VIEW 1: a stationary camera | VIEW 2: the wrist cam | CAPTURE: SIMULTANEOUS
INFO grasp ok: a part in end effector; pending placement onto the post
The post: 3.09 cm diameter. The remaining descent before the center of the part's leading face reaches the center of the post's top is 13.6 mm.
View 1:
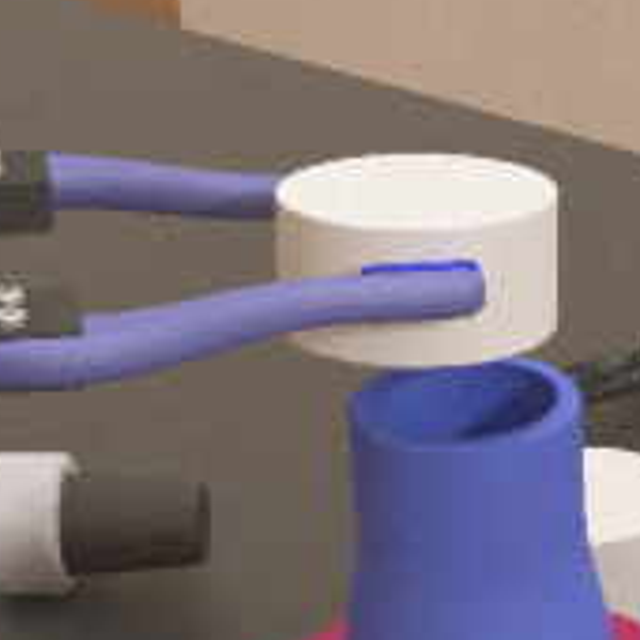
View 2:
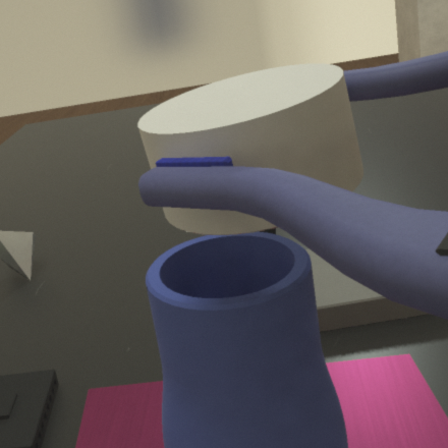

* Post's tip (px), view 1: [463, 398]
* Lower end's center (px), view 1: [416, 324]
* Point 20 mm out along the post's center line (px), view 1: [454, 257]
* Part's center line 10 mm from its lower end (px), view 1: [416, 249]
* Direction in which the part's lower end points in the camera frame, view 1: [0.01, 0.95, 0.31]
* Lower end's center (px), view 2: [260, 189]
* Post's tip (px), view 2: [225, 264]
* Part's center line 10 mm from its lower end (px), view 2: [247, 137]
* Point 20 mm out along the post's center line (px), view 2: [209, 163]
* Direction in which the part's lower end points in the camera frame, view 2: [0.29, 0.92, 0.26]
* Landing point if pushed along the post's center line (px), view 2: [269, 257]
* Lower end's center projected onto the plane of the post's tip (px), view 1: [422, 420]
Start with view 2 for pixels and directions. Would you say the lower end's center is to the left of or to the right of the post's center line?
Right
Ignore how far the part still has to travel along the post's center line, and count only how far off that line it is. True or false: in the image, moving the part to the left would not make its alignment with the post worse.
True
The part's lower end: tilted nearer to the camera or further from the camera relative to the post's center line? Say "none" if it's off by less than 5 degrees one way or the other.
none
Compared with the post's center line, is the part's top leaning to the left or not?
Yes
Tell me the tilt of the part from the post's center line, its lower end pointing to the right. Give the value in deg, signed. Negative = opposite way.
6
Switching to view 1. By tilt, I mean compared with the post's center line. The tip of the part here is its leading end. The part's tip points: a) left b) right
a
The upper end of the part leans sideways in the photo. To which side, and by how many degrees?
Right, 4°
